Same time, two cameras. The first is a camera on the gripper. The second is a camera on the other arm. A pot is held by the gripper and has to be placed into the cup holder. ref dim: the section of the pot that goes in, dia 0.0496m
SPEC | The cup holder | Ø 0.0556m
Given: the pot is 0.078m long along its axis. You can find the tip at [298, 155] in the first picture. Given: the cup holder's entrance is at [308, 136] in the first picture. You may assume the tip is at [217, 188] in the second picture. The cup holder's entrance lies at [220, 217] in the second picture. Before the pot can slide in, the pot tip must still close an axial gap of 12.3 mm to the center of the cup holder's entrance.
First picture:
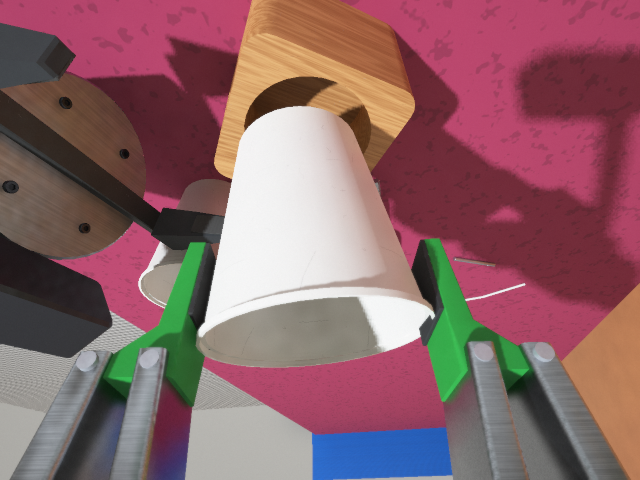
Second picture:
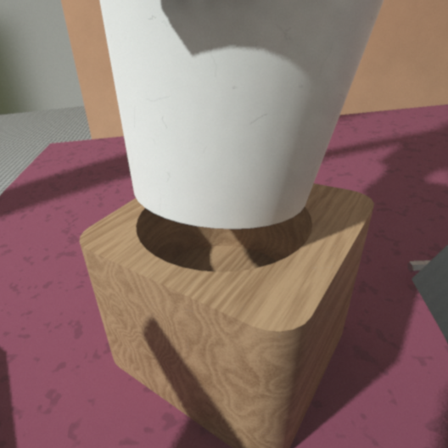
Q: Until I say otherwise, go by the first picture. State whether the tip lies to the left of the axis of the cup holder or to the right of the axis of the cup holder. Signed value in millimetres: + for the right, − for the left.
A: -4.0
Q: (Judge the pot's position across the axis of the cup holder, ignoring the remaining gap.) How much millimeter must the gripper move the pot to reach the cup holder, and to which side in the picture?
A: 4.0 mm to the right
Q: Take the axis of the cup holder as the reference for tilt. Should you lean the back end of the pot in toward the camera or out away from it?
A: toward
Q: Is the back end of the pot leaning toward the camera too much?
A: No
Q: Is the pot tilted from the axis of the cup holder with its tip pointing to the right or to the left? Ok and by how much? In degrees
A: left, 5°
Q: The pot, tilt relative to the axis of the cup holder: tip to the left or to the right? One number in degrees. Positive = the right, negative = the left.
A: -5
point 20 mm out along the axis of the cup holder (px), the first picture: [308, 167]
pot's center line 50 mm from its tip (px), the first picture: [309, 260]
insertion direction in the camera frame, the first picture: [-0.02, -0.81, 0.59]
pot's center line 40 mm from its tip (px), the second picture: [230, 34]
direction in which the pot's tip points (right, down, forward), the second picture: [0.00, 0.88, 0.48]
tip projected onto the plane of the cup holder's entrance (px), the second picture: [218, 223]
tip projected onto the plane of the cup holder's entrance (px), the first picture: [298, 136]
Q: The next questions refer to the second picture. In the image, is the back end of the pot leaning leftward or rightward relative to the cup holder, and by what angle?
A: Rightward, 6°
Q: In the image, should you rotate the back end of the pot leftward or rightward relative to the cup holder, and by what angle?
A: Leftward, 6°
